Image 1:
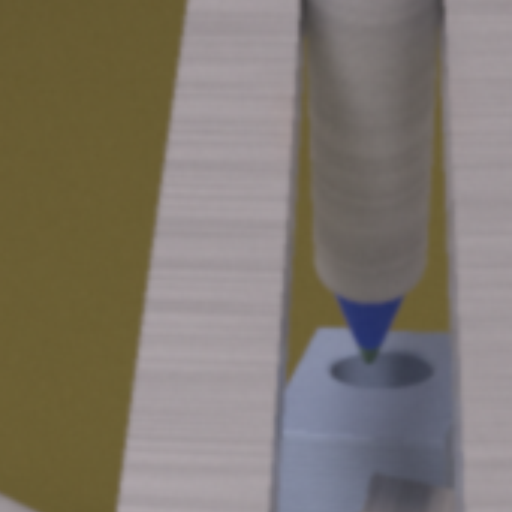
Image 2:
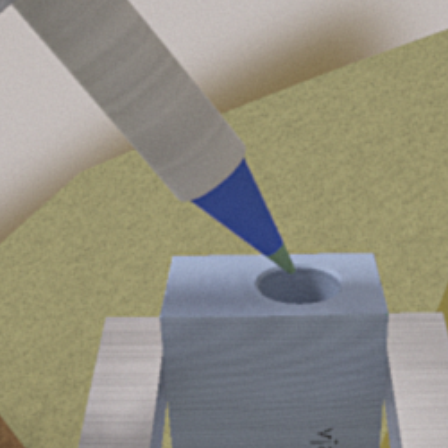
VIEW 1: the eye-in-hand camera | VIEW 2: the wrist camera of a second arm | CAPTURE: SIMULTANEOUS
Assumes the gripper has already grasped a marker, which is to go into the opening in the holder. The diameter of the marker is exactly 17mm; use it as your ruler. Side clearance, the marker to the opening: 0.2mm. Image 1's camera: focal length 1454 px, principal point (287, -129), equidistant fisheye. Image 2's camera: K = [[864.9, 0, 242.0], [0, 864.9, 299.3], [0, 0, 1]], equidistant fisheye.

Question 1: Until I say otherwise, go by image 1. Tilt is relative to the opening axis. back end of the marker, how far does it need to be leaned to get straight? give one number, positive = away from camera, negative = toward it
+34°
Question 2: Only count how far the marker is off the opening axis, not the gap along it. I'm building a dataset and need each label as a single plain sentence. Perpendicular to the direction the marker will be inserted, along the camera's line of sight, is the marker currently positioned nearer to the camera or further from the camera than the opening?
It is positioned nearer to the camera.
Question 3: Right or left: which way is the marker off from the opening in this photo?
It's off to the left.
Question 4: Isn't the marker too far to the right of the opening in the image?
No
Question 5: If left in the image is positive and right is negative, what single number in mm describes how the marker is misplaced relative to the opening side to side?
+2 mm
